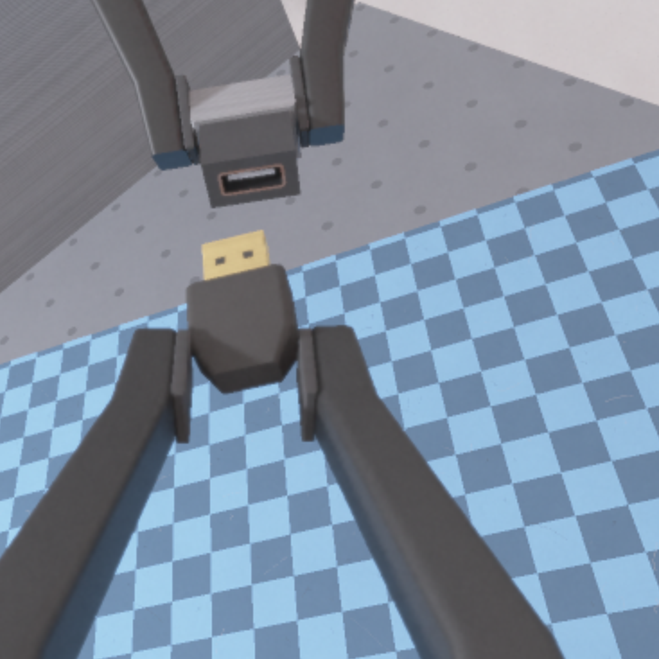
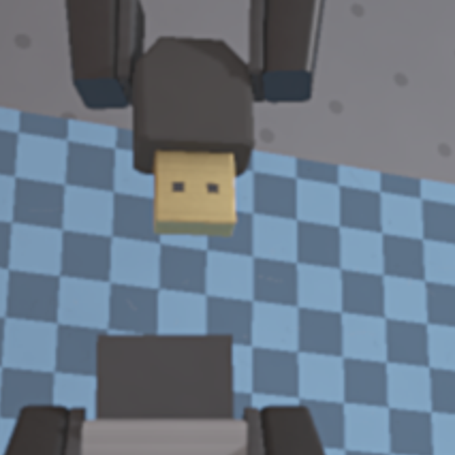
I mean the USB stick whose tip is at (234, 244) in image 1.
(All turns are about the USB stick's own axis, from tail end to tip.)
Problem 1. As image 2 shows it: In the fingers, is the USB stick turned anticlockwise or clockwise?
clockwise
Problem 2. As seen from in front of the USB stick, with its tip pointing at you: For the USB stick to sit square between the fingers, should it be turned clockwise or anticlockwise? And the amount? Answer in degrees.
anticlockwise, 14°
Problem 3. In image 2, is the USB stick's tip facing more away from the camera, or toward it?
toward
